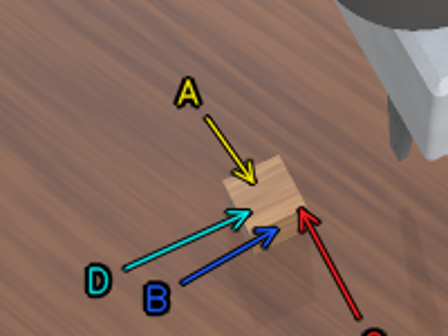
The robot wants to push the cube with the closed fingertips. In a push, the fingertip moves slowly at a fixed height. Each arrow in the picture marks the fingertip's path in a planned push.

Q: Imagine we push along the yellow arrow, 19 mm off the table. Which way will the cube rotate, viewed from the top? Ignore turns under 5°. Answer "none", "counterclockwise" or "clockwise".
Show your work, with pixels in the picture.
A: The push goes from [207, 118] to [252, 181].
In the picture, it goes mostly down.
The center of mass is at [266, 205]. Projected to the push's height, it's at [265, 199].
The push's line passes through the center of mass.
Pushing down, through the center of mass, slides it with almost no turn.
Answer: none
